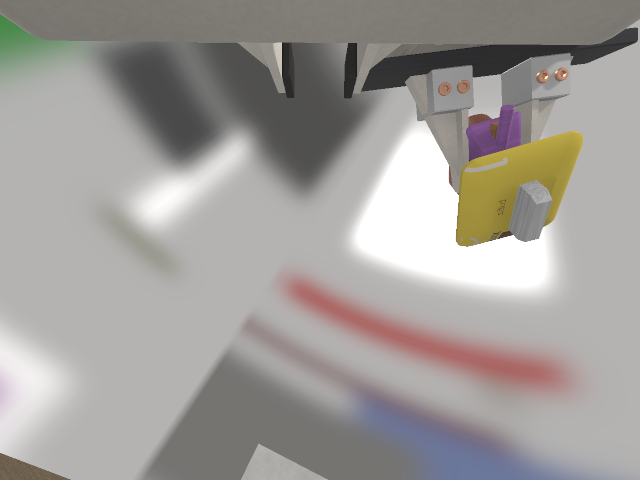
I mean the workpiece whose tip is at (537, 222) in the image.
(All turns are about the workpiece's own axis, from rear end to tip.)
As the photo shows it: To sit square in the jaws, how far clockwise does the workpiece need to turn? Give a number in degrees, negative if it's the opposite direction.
10
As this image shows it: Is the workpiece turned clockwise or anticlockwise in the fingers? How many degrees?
Anticlockwise, 10 degrees
